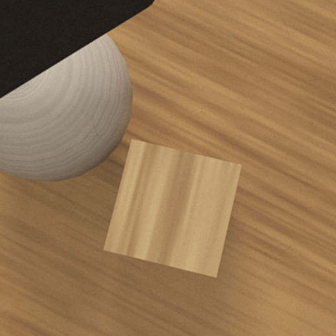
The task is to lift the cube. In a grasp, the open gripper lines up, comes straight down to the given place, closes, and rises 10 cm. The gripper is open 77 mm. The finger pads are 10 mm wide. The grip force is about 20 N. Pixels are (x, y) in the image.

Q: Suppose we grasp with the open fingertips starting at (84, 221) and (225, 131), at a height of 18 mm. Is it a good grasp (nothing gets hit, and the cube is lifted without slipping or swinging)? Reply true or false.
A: false
